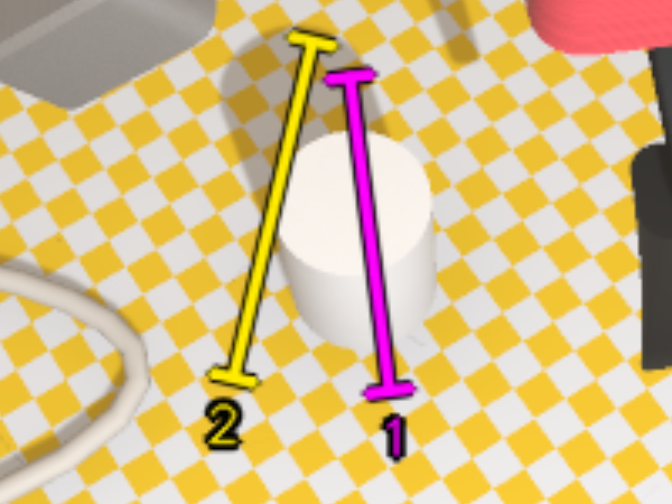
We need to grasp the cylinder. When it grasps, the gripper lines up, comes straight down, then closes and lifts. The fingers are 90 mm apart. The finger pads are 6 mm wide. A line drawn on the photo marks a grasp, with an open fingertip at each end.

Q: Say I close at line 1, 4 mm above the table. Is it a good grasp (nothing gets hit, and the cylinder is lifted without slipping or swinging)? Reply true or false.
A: true
